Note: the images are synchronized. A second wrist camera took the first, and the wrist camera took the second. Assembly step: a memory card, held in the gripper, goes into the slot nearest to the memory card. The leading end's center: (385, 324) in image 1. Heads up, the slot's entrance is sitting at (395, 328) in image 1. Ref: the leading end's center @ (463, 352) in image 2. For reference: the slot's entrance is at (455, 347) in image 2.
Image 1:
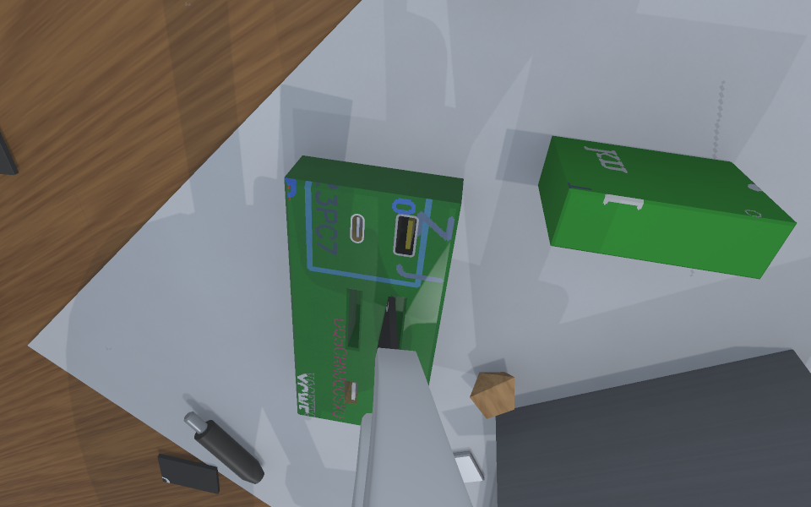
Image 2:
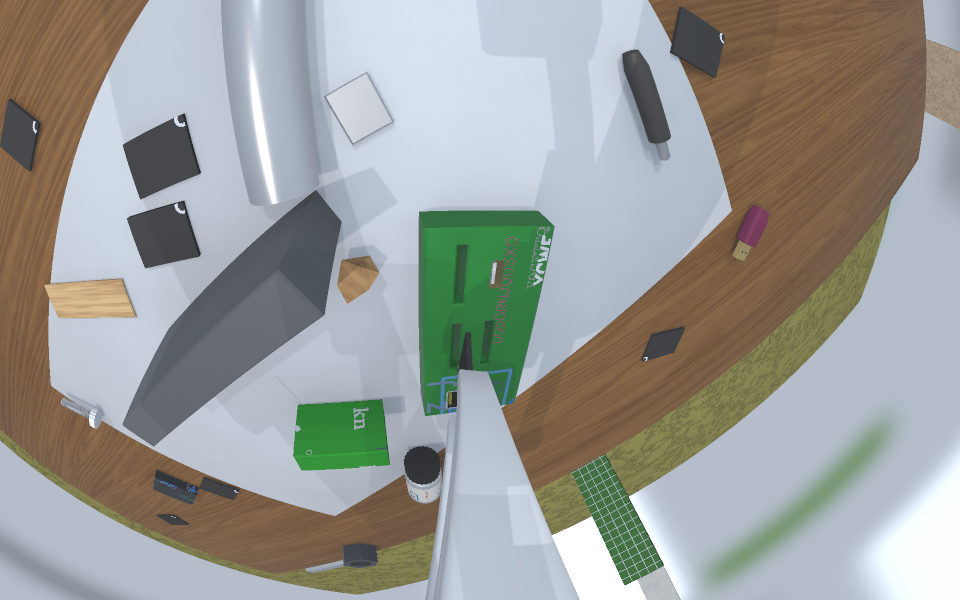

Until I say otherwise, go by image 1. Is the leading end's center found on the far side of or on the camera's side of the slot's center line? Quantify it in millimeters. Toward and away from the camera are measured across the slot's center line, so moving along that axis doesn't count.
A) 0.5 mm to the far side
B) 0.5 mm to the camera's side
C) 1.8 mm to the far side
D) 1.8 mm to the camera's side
D
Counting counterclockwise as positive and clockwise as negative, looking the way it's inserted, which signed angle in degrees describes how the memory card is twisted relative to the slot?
-6°
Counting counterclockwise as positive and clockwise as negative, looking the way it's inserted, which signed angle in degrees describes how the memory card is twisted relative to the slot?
-6°
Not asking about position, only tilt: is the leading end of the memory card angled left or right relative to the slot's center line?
Left
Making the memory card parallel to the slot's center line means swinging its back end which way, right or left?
Left
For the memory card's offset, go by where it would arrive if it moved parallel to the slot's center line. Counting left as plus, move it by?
-3.5 mm
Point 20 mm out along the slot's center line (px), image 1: (385, 374)
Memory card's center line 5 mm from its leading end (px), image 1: (385, 335)
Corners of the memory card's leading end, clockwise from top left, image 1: (388, 296), (395, 296), (382, 350), (376, 350)
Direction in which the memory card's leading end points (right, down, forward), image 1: [-0.06, -0.57, 0.82]
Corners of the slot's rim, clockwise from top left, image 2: (452, 325), (461, 324), (458, 367), (450, 368)
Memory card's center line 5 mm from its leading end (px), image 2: (463, 360)
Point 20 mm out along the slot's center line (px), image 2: (466, 381)
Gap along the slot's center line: 1.4 mm
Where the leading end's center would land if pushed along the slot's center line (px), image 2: (462, 350)
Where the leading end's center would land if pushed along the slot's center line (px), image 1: (386, 321)
